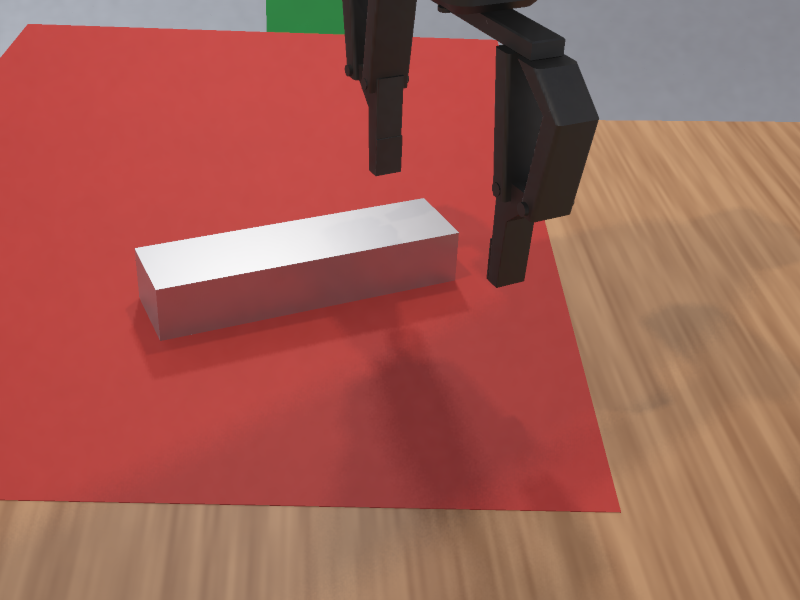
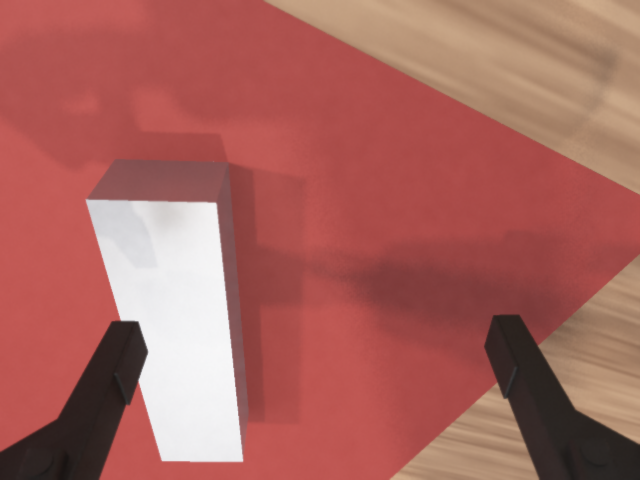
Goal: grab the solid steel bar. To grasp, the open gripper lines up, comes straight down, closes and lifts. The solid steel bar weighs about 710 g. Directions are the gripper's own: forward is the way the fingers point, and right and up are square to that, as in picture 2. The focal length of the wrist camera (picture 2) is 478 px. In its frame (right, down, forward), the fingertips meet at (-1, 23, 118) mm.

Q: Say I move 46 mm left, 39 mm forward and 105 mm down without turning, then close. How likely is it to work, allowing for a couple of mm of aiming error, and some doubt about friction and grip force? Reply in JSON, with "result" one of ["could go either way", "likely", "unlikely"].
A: {"result": "unlikely"}

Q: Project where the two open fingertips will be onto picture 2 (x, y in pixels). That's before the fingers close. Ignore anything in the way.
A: (118, 435) and (311, 432)

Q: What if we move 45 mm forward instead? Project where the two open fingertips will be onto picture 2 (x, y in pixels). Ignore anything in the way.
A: (183, 230) and (446, 226)

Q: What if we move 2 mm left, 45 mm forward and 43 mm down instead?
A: (198, 323) and (424, 320)

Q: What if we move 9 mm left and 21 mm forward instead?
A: (134, 280) and (435, 276)

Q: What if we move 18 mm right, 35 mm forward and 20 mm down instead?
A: (240, 296) and (497, 292)

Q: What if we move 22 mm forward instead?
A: (165, 277) and (465, 273)

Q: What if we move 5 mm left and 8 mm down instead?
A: (129, 358) and (461, 352)

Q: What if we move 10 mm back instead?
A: (131, 369) and (501, 363)
